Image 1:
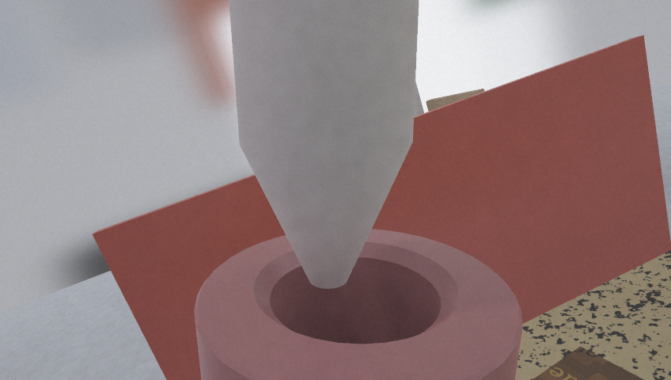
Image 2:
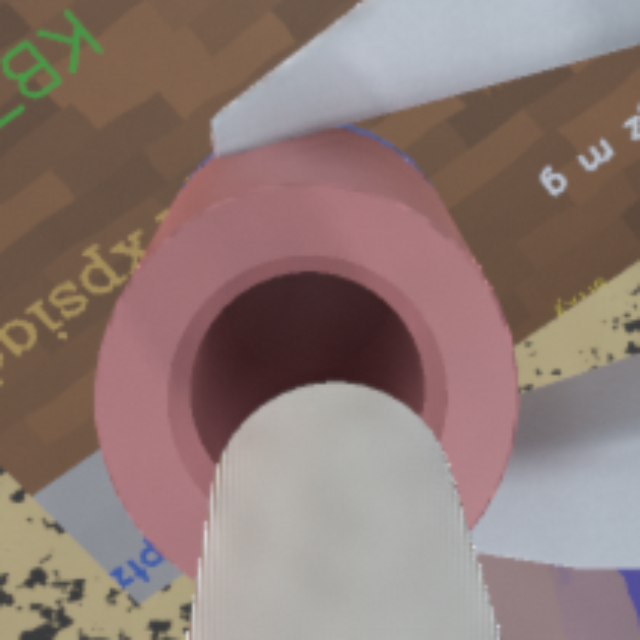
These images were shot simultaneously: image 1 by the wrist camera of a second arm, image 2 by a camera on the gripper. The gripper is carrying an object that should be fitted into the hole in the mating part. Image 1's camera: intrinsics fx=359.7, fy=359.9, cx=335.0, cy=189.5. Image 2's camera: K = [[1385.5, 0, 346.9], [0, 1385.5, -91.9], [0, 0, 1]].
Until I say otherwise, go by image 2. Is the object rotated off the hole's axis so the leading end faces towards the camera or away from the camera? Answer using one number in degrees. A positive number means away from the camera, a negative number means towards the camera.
0

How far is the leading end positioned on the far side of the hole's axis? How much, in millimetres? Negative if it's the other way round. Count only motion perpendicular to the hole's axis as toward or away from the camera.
3

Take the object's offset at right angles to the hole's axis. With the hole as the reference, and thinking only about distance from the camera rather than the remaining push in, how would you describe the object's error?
Further from the camera than the target

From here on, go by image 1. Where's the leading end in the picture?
[328, 278]

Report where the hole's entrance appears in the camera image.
[354, 278]

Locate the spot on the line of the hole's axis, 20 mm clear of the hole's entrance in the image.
[356, 130]

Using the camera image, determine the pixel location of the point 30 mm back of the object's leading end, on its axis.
[324, 36]

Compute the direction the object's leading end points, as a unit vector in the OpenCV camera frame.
[0.01, 0.97, 0.25]

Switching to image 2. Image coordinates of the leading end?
[328, 431]

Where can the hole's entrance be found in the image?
[307, 396]

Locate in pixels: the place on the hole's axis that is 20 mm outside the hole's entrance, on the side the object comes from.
[307, 472]

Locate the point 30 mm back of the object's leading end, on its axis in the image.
[337, 570]

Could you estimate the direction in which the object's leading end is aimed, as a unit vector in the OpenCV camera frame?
[-0.03, 0.03, 1.00]

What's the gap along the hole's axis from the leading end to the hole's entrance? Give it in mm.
1 mm

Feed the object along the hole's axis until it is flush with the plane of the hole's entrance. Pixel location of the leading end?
[328, 429]

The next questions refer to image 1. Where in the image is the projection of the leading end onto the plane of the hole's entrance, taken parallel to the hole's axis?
[328, 282]
